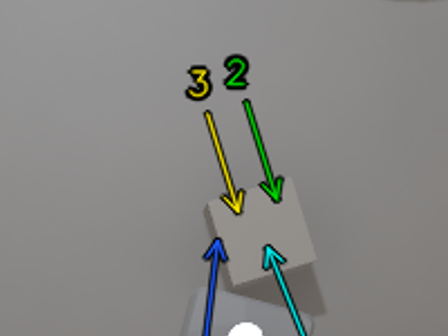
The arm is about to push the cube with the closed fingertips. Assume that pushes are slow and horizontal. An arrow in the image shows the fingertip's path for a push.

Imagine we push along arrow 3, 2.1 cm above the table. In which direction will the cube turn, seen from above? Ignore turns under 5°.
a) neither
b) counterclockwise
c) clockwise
b

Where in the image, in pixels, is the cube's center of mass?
[258, 235]

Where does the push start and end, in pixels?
From [207, 113] to [238, 211]
